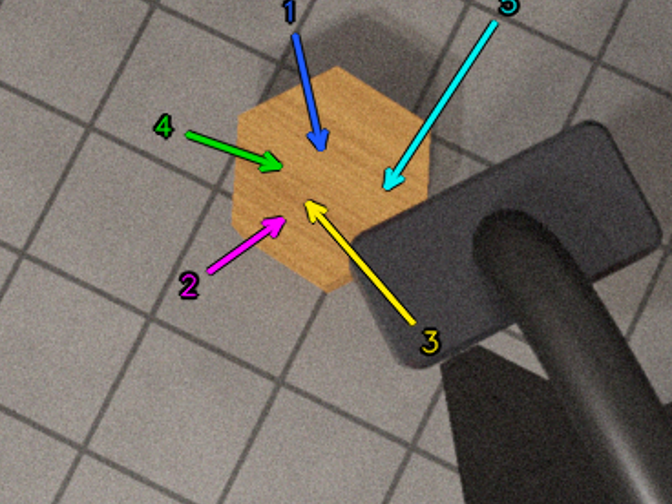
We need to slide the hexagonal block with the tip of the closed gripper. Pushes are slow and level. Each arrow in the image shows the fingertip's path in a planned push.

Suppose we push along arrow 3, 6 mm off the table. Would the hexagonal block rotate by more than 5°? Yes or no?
Yes
